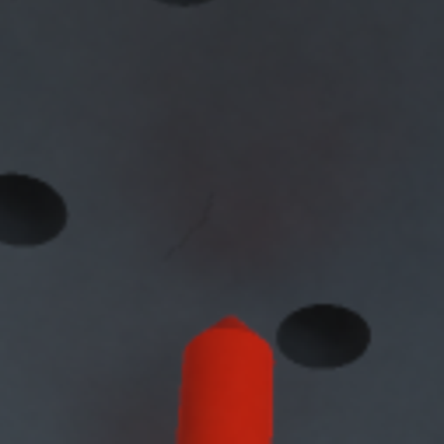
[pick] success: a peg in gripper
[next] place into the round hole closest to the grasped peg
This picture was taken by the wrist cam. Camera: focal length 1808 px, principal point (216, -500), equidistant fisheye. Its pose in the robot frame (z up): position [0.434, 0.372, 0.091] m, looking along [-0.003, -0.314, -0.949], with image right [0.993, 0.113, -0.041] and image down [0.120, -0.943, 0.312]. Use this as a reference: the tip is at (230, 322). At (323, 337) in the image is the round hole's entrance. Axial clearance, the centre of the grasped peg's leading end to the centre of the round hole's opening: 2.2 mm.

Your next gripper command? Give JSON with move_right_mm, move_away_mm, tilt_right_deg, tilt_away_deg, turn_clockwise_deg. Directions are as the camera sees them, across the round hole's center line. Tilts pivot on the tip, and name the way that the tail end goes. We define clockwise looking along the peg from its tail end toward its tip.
{"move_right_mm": 6.0, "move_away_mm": 3.4, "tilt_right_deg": 0, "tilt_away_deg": 0, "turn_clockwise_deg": 0}
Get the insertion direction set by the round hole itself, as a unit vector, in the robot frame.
[0.00, 0.00, -1.00]
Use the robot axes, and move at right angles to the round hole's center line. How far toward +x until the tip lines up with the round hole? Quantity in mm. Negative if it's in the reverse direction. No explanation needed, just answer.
6.4
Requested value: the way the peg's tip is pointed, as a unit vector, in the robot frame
[0.00, 0.00, -1.00]
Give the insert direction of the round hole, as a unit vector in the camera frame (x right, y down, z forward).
[0.04, -0.31, 0.95]
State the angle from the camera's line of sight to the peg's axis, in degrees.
44 degrees
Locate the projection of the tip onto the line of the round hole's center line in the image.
(323, 360)
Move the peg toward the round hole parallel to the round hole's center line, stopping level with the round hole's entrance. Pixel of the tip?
(231, 299)
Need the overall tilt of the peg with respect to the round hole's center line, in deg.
0 degrees
